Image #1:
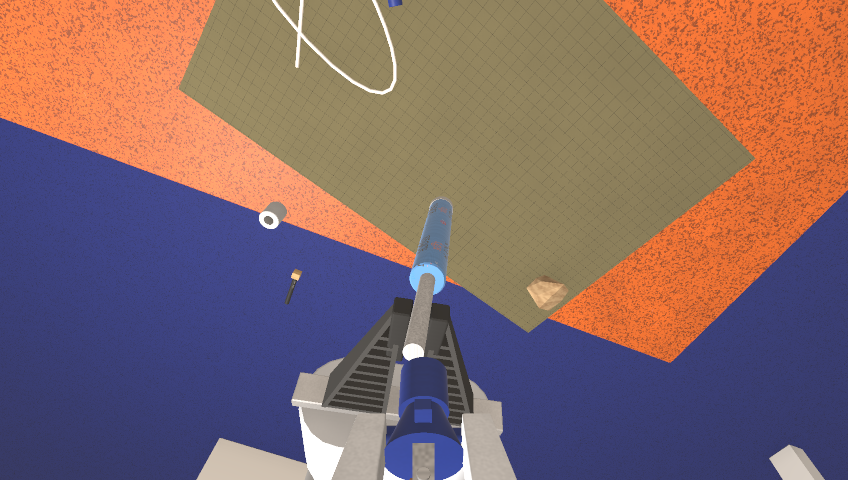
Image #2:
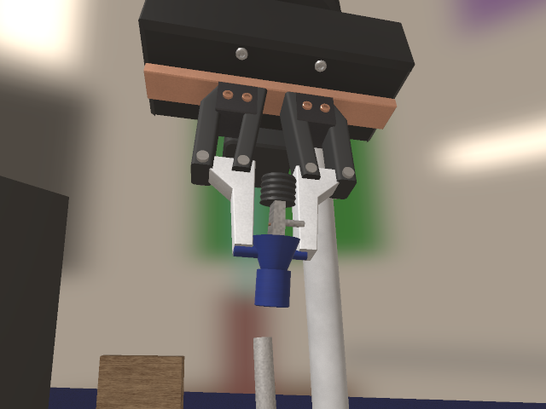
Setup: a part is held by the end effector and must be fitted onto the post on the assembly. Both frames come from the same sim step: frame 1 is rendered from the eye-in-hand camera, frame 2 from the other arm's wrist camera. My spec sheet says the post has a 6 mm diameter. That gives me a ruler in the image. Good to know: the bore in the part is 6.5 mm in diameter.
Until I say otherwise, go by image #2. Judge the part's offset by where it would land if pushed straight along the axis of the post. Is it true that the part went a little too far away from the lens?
Yes

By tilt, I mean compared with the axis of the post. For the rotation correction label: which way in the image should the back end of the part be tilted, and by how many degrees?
Left, 7°

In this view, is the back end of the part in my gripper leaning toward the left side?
No

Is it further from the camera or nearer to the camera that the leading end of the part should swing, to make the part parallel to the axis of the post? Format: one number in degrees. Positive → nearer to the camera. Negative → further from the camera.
10

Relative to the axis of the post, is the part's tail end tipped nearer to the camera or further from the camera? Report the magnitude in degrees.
Nearer, 10°
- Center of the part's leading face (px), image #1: (423, 372)
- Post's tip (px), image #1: (413, 352)
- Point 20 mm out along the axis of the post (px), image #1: (403, 404)
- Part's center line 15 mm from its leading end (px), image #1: (423, 425)
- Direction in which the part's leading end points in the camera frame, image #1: [0.00, -0.51, 0.86]
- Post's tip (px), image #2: (262, 337)
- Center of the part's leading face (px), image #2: (271, 306)
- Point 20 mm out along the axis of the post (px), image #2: (259, 274)
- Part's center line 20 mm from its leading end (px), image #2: (275, 246)
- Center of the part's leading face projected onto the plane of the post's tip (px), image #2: (273, 337)
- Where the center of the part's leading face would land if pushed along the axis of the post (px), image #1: (427, 350)

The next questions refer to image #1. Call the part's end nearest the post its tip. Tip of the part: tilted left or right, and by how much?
Left by 7°

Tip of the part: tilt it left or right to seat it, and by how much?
Right by 7°

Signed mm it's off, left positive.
-3.6 mm

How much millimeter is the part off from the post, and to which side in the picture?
3.6 mm to the right
